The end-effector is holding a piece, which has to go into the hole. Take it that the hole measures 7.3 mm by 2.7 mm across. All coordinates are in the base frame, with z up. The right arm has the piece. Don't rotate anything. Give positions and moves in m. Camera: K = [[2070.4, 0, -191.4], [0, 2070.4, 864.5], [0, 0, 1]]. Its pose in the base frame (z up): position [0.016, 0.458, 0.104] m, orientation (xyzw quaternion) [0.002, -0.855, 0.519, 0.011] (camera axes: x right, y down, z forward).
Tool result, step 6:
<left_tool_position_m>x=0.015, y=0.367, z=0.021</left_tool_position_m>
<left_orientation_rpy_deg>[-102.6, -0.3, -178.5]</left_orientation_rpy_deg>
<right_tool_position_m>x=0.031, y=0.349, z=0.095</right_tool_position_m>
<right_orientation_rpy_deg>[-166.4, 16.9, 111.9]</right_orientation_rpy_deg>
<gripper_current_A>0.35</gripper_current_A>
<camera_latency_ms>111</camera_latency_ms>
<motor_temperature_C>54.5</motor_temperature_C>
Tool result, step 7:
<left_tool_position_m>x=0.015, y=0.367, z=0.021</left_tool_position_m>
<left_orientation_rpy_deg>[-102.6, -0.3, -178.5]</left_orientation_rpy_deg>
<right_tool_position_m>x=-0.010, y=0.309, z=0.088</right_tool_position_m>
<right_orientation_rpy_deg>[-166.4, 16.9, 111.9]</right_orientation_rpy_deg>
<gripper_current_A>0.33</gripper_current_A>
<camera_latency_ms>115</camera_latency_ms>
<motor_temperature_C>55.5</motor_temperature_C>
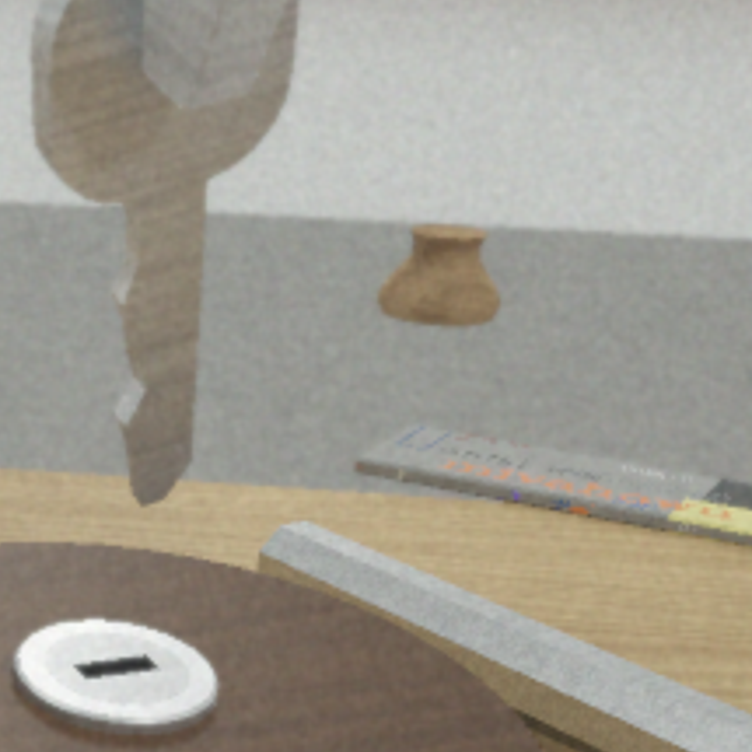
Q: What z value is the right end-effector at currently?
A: 0.088

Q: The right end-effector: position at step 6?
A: x=0.031, y=0.349, z=0.095

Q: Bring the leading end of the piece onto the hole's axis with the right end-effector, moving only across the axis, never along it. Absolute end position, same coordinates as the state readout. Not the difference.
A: x=-0.010, y=0.309, z=0.088
